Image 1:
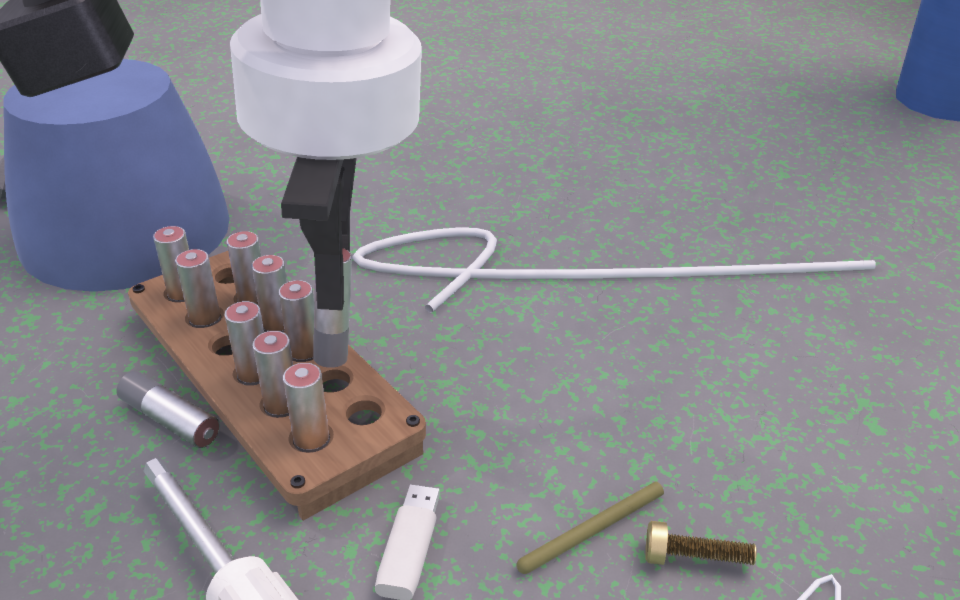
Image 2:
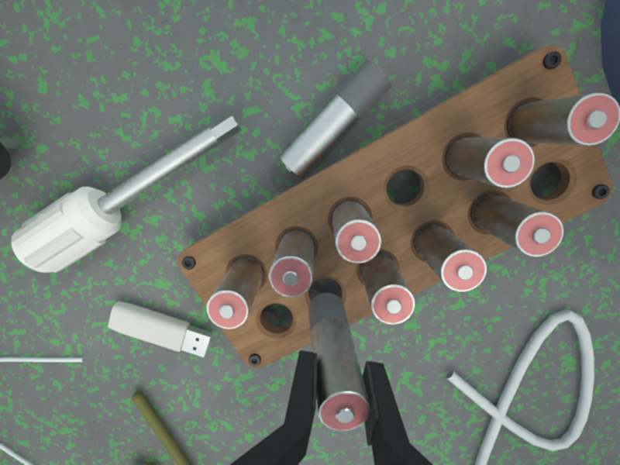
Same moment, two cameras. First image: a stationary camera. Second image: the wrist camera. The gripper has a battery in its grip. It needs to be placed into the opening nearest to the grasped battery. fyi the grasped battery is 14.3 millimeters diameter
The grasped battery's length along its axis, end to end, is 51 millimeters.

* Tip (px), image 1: (330, 358)
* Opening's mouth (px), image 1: (332, 378)
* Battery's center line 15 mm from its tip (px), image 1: (331, 328)
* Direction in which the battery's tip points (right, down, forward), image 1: [-0.11, 0.85, 0.51]
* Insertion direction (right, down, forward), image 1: [-0.01, 0.80, 0.60]
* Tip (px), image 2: (326, 307)
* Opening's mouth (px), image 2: (325, 295)
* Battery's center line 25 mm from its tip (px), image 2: (333, 350)
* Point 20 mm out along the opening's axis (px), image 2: (326, 318)
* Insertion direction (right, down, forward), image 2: [0.04, -0.27, 0.96]
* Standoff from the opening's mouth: 11 mm
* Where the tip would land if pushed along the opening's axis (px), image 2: (325, 295)
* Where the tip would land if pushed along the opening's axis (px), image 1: (332, 378)
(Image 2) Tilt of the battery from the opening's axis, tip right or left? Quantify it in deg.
4.5° left
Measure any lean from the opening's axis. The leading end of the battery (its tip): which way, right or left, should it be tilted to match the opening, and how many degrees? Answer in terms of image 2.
Right, 4.5°
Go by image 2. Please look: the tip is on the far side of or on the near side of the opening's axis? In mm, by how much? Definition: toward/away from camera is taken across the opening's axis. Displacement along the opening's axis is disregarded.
0 mm
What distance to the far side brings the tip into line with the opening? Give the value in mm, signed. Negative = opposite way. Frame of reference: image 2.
0
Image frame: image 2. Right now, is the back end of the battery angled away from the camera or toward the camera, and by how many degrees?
Away from the camera, 7.0 degrees
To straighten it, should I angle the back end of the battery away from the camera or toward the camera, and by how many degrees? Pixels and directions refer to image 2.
Toward the camera, 7.0 degrees
